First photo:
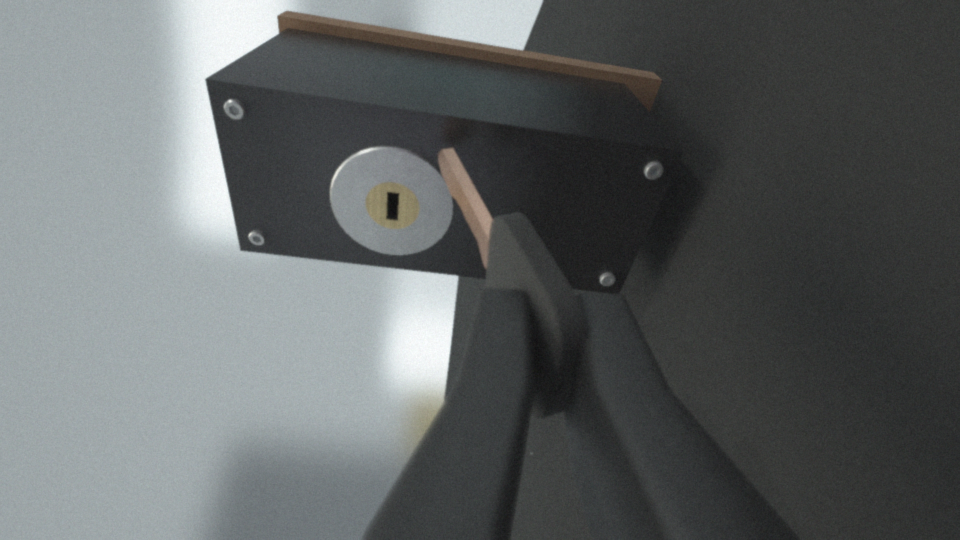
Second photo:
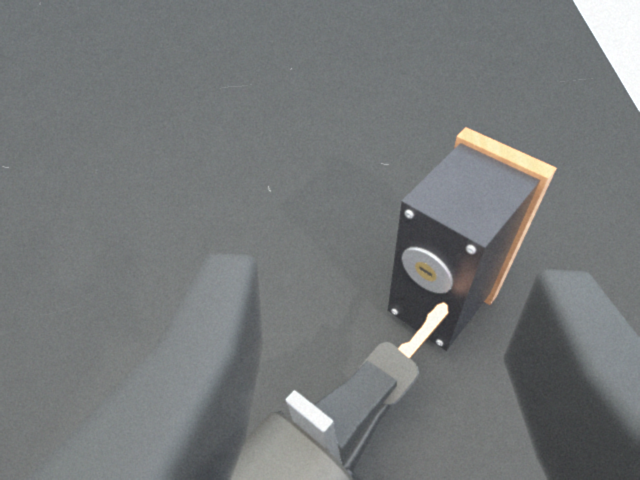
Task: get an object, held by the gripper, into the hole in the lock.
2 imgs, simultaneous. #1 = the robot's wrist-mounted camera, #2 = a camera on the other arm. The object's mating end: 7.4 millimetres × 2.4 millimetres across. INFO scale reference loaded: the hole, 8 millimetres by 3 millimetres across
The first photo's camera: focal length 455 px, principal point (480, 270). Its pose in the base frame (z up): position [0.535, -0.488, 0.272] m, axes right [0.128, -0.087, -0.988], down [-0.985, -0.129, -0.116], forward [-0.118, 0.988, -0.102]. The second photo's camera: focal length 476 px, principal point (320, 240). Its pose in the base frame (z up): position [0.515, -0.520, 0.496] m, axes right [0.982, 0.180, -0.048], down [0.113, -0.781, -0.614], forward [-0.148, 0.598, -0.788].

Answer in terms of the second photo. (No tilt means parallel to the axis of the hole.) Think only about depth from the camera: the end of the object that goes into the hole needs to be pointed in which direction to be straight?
Away from the camera
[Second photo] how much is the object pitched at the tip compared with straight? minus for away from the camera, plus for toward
+20°
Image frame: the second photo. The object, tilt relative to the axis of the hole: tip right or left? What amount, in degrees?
right, 1°
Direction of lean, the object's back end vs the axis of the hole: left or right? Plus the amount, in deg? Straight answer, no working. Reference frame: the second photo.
left, 1°
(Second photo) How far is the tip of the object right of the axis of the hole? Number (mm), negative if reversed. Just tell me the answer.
19
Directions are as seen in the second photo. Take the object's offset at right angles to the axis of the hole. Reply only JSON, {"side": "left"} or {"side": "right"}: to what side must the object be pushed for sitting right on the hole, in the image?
{"side": "left"}
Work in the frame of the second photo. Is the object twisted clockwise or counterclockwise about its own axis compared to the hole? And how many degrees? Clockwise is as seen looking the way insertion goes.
counterclockwise, 7°
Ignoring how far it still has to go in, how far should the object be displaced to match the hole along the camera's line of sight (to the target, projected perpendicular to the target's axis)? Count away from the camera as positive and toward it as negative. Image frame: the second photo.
-7 mm
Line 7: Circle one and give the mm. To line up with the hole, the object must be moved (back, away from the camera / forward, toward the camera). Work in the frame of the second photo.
Forward, toward the camera, 7 mm
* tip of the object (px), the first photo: (443, 156)
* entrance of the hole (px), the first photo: (392, 206)
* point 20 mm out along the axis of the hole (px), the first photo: (379, 253)
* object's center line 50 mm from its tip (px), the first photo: (533, 330)
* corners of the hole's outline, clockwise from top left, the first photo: (387, 191), (399, 193), (397, 220), (386, 219)
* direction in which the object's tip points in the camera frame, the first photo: [-0.32, -0.69, 0.65]
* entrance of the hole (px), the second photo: (425, 271)
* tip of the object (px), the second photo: (445, 305)
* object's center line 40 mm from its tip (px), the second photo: (396, 362)
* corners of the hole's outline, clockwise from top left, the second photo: (419, 266), (432, 274), (431, 277), (419, 269)
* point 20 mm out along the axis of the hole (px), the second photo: (403, 296)
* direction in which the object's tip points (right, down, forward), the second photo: [0.67, -0.73, 0.11]
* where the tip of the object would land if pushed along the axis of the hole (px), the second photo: (449, 300)
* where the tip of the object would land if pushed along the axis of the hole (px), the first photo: (444, 149)
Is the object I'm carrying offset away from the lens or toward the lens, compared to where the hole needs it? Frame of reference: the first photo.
It's offset toward the lens.
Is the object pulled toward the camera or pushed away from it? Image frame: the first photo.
pulled
